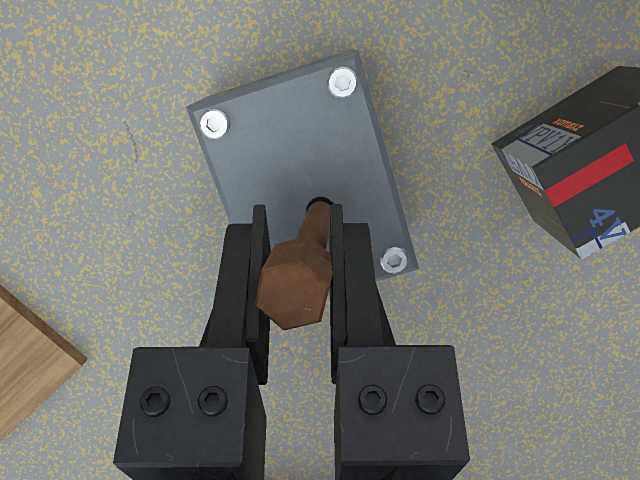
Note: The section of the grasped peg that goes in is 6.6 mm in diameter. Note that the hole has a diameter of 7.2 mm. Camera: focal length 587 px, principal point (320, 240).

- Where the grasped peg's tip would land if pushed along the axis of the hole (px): (321, 212)
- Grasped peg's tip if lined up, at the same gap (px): (321, 213)
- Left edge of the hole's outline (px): (306, 212)

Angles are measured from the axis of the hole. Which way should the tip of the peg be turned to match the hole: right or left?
Left
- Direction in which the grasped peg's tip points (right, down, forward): [0.10, -0.32, 0.94]
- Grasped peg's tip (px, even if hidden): (321, 213)
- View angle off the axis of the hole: 16°
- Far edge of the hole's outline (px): (321, 225)
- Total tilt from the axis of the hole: 6°
